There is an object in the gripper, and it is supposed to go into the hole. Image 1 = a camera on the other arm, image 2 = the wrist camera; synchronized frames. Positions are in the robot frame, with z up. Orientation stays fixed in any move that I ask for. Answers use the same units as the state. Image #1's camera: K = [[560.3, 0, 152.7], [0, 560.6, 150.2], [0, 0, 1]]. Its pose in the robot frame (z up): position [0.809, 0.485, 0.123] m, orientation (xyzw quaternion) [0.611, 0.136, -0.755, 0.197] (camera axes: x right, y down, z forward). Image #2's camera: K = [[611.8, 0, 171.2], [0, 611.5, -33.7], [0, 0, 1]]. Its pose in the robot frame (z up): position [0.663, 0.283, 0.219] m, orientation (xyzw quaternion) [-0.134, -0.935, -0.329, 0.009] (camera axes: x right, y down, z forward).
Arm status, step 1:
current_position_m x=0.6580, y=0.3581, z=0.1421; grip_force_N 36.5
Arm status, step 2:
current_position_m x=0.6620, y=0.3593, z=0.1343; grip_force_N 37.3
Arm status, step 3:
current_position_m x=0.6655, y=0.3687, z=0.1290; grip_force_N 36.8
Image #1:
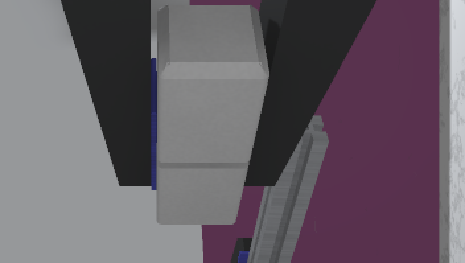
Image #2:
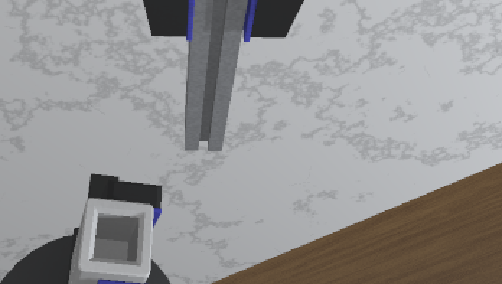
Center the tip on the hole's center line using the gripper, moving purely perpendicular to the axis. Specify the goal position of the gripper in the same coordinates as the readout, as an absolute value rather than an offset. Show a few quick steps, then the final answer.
Now at x=0.6655, y=0.3687, z=0.1290
Move by x=0.0234, y=-0.0051, z=0.0256
x: 0.6655 + 0.0234 = 0.6889
y: 0.3687 - 0.0051 = 0.3636
z: 0.1290 + 0.0256 = 0.1546
=> x=0.6889, y=0.3636, z=0.1546

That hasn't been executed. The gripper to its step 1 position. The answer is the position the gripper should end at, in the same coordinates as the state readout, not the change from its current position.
x=0.6580, y=0.3581, z=0.1421

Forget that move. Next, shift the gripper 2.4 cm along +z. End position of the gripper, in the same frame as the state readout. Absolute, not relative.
x=0.6655, y=0.3687, z=0.1530
